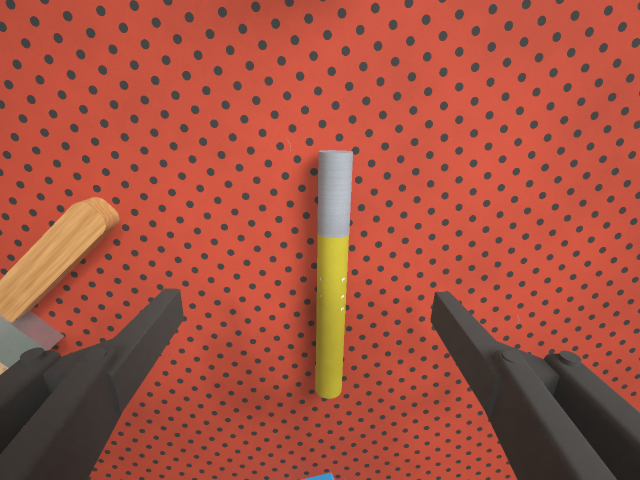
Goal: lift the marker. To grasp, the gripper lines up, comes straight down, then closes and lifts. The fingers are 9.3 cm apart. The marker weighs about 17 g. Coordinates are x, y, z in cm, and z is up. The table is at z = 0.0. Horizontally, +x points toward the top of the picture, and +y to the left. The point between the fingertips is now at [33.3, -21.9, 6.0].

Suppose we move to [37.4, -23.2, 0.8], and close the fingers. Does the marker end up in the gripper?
Yes
